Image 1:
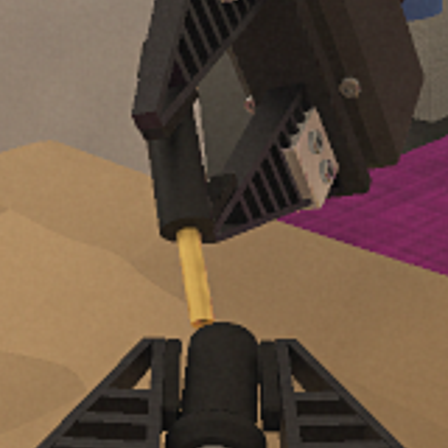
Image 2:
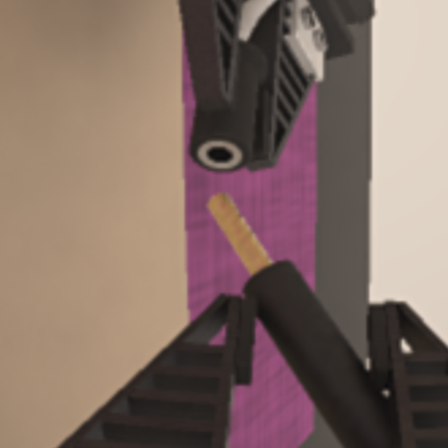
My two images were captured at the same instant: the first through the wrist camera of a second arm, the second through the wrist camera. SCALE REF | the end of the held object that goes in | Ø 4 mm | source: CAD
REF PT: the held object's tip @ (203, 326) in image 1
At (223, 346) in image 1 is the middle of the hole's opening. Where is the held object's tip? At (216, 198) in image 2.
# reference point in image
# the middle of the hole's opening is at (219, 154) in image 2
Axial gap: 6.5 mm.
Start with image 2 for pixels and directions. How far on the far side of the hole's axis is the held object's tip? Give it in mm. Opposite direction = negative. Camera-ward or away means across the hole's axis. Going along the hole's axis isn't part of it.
3.9
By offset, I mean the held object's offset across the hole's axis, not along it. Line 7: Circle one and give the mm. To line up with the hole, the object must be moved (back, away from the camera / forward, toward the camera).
Forward, toward the camera, 3.9 mm
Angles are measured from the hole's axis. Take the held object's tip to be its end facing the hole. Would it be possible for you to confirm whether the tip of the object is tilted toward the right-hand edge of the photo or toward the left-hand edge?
It is tilted toward the left-hand edge.
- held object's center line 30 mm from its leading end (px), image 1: (177, 171)
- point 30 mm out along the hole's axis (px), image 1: (231, 238)
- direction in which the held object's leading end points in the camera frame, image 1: [0.15, 0.77, -0.62]
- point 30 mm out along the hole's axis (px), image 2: (202, 308)
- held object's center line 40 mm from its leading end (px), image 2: (342, 389)
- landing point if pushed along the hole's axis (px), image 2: (220, 168)
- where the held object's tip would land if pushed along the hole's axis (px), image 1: (200, 352)
